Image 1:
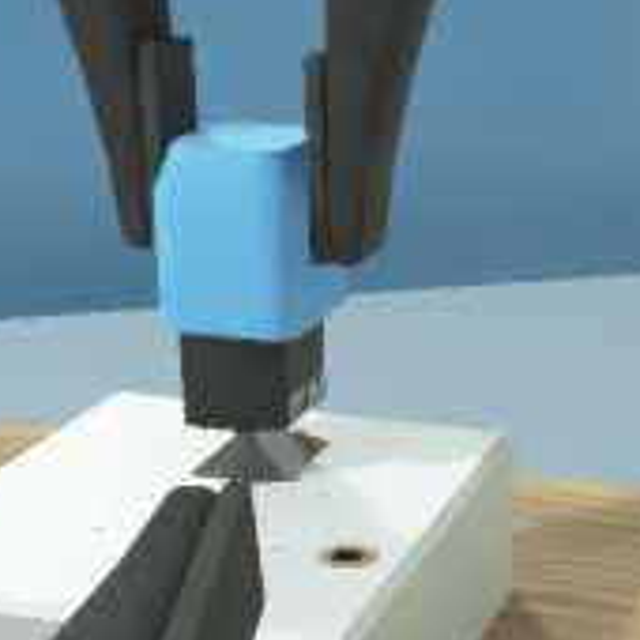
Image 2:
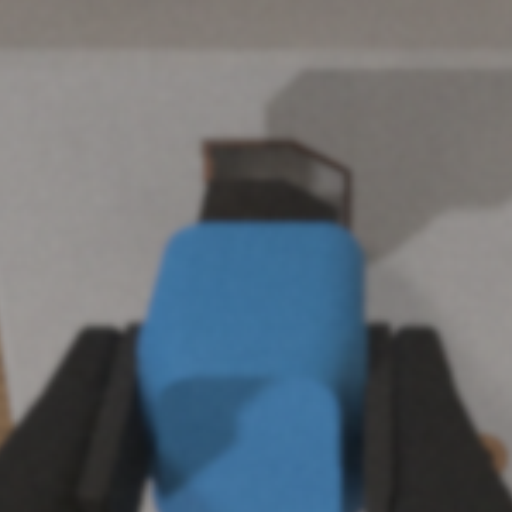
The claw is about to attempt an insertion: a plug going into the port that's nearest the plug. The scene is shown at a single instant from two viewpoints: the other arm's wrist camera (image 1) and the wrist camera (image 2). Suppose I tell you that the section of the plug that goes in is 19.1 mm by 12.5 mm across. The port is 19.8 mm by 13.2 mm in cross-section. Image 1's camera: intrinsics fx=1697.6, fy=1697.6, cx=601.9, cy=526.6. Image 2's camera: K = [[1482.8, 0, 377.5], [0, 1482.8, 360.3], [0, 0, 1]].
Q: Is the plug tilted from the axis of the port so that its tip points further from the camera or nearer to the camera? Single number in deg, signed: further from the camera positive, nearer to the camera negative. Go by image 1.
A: 0
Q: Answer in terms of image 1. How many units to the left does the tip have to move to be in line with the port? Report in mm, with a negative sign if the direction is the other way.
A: -0.1
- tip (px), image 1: [261, 408]
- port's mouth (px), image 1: [264, 455]
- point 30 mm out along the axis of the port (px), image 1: [254, 227]
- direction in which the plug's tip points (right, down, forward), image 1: [-0.04, 0.92, 0.38]
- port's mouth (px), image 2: [279, 235]
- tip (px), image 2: [275, 266]
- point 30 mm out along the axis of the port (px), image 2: [260, 393]
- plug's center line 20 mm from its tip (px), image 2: [262, 372]
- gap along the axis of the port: 6.4 mm
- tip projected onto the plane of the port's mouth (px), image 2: [279, 237]
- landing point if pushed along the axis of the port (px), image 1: [263, 455]
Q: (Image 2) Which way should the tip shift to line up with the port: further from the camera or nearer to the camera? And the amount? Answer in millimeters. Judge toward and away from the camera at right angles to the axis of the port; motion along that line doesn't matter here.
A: 0.2 mm nearer
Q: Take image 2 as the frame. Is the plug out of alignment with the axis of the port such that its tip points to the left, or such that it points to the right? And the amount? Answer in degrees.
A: 0°
